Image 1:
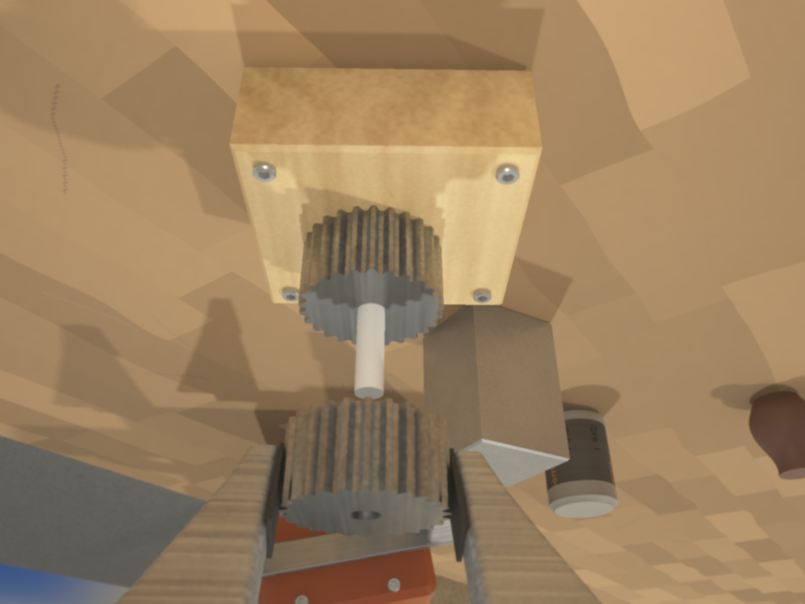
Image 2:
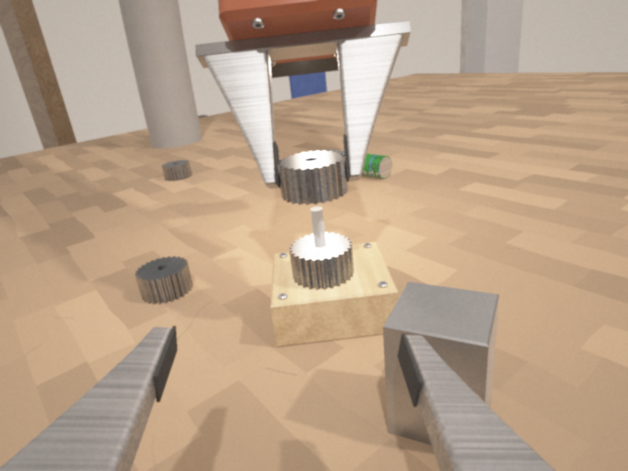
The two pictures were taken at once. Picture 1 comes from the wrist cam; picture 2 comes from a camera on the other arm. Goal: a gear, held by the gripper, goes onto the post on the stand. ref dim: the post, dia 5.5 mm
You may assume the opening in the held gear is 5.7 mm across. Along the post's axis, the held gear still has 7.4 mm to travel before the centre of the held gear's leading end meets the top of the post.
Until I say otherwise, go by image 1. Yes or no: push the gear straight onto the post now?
Yes. It's lined up and straight, so slide it straight on.
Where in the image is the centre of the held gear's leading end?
(367, 430)
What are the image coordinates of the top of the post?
(369, 393)
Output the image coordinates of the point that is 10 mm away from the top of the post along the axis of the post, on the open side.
(367, 444)
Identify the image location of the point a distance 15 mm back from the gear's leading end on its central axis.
(365, 514)
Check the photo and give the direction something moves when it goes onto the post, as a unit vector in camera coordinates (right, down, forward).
[0.00, -0.84, 0.54]
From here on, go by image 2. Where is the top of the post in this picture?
(316, 208)
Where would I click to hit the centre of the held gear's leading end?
(314, 193)
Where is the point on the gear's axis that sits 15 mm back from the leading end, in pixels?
(311, 159)
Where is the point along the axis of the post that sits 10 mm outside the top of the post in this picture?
(314, 187)
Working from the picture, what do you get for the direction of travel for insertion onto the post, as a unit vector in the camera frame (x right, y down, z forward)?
[0.10, 0.91, 0.40]
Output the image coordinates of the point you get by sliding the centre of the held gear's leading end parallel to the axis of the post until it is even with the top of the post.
(316, 208)
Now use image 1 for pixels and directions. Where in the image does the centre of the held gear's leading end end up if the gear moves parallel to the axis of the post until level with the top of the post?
(368, 393)
